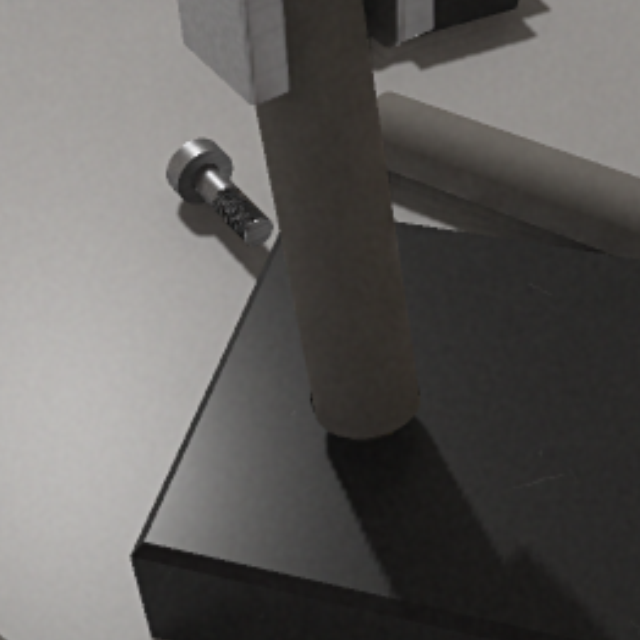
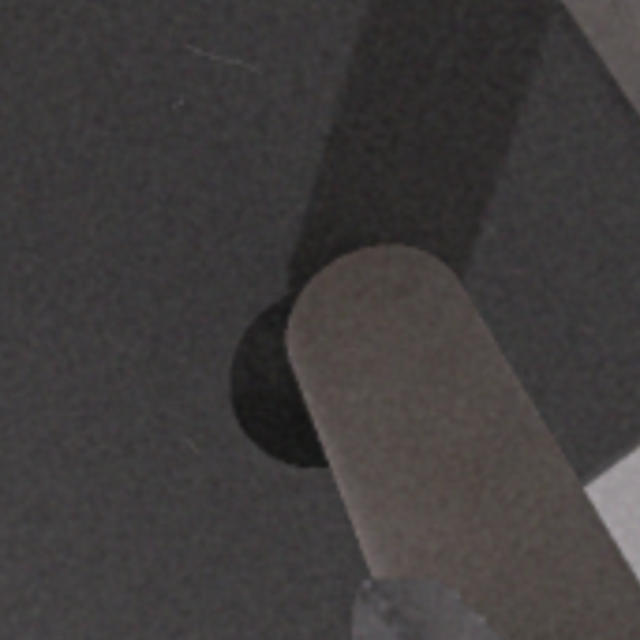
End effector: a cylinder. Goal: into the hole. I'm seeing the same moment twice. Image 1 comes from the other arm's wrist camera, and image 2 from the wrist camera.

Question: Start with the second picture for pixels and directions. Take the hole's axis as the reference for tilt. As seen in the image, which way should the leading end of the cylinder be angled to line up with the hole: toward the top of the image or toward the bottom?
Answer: bottom
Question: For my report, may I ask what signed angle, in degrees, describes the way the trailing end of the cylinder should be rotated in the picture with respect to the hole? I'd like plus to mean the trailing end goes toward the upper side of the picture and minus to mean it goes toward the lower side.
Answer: +15°
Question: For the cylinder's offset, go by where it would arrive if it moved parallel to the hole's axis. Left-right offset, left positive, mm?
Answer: -3 mm
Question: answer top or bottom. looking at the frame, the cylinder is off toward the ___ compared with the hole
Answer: top
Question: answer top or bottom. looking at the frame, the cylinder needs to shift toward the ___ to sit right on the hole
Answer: bottom
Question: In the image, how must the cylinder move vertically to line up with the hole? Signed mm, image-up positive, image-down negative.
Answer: -5 mm
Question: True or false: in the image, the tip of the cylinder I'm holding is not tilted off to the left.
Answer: True
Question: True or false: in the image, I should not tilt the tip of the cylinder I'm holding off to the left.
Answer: False
